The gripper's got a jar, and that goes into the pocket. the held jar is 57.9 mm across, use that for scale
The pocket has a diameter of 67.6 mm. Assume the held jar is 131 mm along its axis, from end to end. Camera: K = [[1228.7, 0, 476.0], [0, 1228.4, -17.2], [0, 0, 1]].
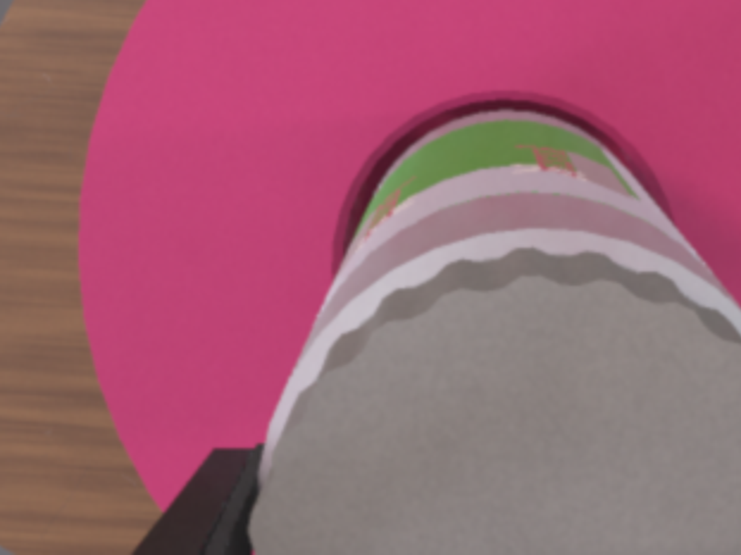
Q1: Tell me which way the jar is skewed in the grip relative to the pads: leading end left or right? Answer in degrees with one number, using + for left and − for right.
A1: 0
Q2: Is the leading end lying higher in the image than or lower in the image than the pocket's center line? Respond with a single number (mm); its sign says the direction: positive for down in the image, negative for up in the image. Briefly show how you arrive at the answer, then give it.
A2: Leading end at (507, 256), pocket at (505, 264)
Gap along the axis ≈ 10.3 mm
Pushed straight in, it lands at (506, 245)
Its miss has a component of 18.8 px up in the image
Scale that way ≈ 4.87 px/mm
Offset = 18.8 / 4.87 = 3.9 mm
So: -3.9
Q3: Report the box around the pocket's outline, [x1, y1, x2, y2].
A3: [342, 100, 669, 427]
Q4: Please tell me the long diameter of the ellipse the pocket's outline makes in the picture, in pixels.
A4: 328
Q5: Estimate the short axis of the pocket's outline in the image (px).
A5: 326
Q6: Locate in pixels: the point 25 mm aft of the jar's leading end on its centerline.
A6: (511, 288)
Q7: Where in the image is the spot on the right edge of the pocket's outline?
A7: (669, 264)
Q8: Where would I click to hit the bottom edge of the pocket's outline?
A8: (505, 428)
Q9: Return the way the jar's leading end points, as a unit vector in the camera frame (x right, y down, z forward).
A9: [0.00, 0.00, 1.00]
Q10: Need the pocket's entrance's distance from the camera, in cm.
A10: 25.9 cm
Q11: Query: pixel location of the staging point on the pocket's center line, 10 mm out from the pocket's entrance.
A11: (506, 275)
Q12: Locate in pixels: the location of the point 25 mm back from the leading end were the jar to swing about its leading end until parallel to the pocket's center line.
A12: (511, 288)
